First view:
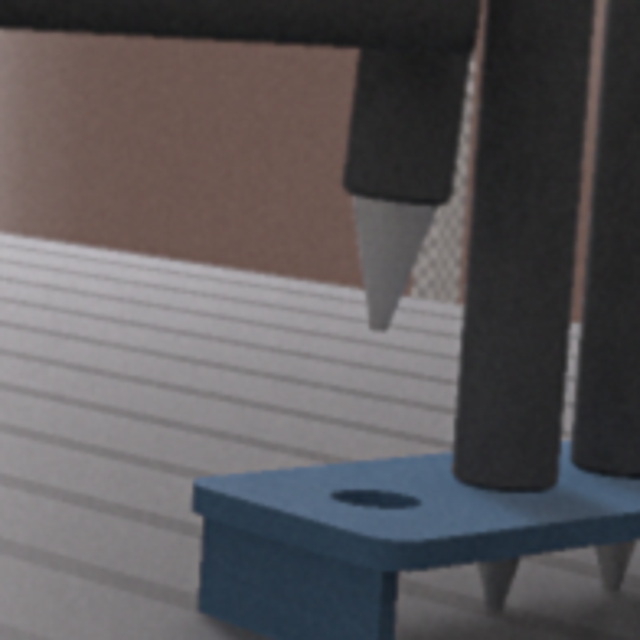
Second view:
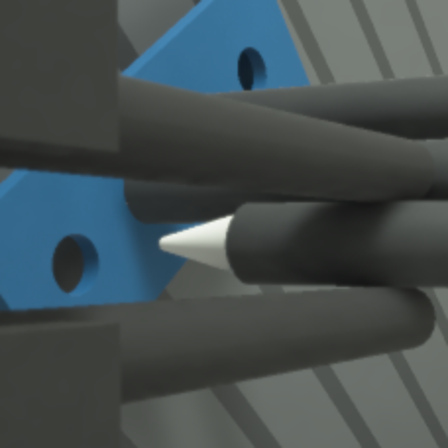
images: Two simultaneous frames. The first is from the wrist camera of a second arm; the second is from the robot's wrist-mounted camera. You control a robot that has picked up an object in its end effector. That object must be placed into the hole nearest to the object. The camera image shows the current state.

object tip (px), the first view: (378, 330)
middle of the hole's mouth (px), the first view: (375, 499)
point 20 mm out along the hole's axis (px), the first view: (386, 349)
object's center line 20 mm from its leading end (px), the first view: (397, 181)
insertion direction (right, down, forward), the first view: [-0.05, 0.99, 0.10]
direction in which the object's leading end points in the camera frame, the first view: [-0.11, 0.99, 0.12]
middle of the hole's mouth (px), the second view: (76, 264)
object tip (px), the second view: (163, 243)
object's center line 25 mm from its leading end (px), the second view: (281, 244)
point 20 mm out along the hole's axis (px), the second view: (158, 264)
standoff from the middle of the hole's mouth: 22.0 mm
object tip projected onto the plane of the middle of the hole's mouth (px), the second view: (72, 244)
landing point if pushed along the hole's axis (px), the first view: (367, 492)

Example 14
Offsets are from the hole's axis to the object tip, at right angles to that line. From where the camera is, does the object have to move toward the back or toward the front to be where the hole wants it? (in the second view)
back

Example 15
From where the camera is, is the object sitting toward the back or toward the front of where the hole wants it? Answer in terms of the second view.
front

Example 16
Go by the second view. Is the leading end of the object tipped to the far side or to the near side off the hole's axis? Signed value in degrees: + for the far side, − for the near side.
-3

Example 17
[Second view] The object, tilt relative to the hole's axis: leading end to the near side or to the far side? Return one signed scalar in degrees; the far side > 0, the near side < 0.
-3
